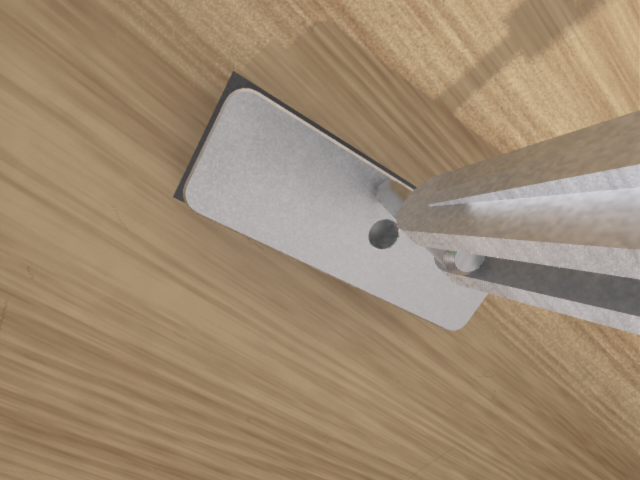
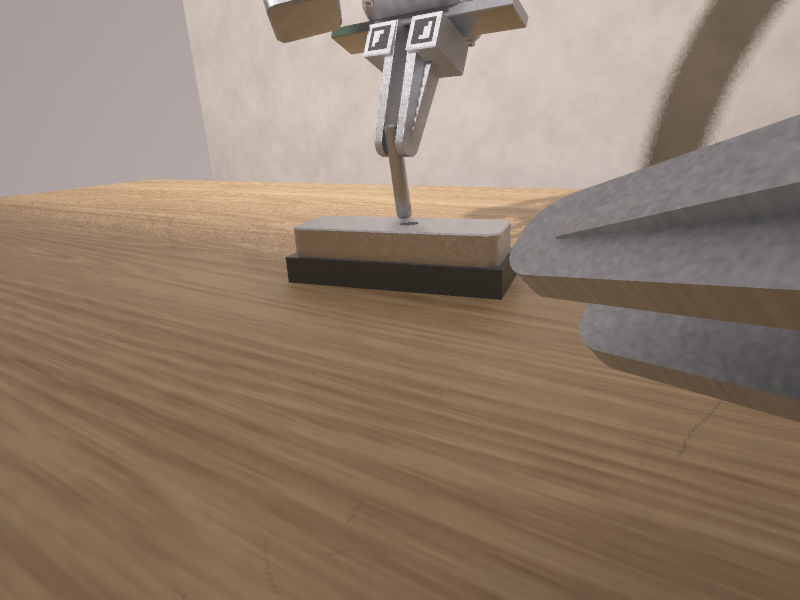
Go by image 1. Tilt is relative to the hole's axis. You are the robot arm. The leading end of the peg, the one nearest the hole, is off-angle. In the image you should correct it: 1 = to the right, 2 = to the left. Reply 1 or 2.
2
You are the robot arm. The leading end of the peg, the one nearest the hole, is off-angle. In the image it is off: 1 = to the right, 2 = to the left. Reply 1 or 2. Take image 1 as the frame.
1
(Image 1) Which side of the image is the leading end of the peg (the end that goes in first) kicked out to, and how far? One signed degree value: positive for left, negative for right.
-6°
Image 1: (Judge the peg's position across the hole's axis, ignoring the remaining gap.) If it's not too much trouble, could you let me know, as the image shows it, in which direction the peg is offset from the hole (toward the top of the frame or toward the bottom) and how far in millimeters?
Toward the top of the frame, 14 mm
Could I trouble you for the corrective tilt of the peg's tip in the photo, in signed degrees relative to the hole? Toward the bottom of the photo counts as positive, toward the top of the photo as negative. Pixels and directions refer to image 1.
+2°
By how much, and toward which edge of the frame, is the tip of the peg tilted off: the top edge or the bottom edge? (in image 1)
2° toward the top edge
